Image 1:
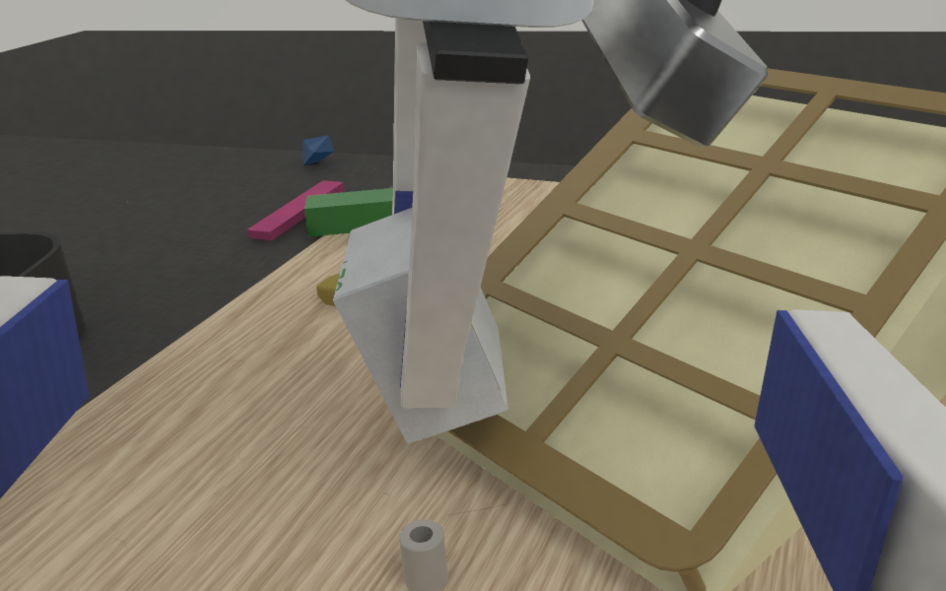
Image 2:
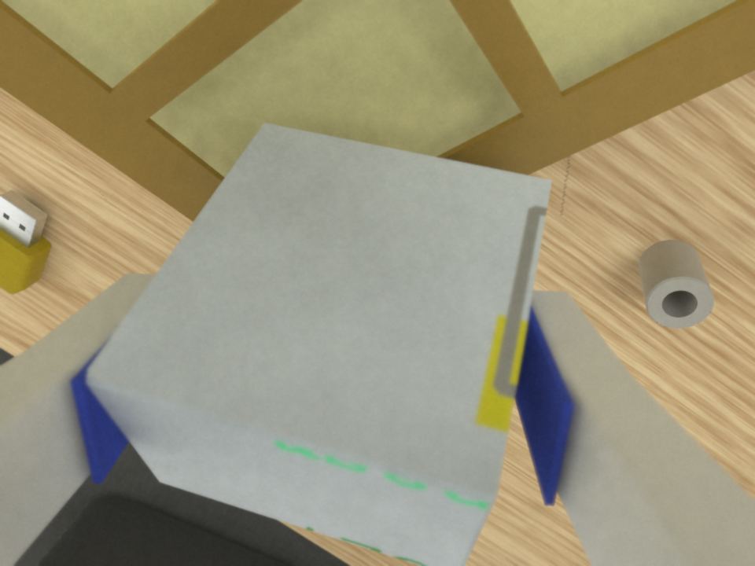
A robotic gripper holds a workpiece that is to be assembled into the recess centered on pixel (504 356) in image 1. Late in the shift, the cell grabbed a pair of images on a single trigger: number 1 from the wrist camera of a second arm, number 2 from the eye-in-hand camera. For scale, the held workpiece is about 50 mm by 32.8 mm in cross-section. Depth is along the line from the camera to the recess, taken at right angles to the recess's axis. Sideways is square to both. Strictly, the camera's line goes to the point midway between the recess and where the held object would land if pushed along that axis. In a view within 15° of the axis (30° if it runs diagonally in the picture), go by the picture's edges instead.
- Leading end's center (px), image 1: [456, 384]
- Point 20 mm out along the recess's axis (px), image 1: [483, 319]
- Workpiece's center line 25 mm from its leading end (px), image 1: [428, 322]
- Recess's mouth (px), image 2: [333, 119]
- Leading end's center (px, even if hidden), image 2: [399, 217]
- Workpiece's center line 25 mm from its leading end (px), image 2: [358, 320]
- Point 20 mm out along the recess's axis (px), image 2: [325, 200]
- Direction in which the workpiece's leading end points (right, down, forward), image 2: [0.28, -0.74, 0.61]
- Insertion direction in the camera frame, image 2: [0.01, -0.80, 0.60]
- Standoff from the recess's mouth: 8.7 mm
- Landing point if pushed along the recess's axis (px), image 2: [399, 185]
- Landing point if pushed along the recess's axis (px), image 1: [467, 399]

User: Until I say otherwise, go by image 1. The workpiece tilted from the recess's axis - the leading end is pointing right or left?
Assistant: Left

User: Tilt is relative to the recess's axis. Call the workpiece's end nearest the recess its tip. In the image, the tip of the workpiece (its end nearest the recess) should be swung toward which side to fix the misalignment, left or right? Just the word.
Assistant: right

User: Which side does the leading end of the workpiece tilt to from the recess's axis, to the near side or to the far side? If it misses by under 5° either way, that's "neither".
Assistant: Near side

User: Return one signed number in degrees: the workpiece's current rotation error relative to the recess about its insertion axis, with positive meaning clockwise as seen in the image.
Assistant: 36

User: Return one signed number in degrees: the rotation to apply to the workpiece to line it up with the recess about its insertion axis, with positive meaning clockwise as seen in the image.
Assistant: -36

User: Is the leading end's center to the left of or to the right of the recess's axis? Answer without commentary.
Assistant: Left

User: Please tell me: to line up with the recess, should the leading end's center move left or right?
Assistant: Right

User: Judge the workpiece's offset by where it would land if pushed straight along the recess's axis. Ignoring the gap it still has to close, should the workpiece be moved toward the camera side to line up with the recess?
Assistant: No

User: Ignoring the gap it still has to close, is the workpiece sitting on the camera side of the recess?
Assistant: Yes

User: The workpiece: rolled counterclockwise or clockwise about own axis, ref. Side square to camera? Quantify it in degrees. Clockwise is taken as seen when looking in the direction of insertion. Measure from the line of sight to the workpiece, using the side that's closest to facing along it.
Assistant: 13° clockwise
